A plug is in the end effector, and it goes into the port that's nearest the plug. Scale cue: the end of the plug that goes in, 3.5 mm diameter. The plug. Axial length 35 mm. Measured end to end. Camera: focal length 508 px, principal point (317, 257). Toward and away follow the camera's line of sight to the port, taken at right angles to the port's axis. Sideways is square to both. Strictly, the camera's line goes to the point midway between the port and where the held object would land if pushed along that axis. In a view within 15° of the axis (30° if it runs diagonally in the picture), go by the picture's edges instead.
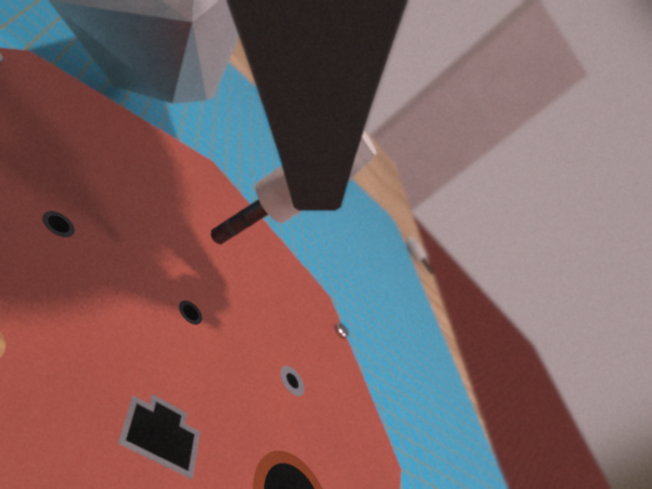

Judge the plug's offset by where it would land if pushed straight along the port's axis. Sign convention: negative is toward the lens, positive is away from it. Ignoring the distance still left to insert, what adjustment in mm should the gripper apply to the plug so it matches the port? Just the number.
1.8

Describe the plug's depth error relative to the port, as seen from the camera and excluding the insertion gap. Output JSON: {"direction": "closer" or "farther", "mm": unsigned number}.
{"direction": "closer", "mm": 1.8}

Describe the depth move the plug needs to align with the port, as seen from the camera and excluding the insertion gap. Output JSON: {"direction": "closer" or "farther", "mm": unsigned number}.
{"direction": "farther", "mm": 1.8}

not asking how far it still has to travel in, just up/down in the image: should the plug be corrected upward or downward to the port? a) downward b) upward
a

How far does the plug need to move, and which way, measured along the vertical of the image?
8.1 mm toward the bottom

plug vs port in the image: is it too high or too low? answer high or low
high

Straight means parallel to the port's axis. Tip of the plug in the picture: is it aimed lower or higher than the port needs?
higher

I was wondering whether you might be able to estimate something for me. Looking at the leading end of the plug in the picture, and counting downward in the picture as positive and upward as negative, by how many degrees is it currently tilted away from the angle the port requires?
-8.3°
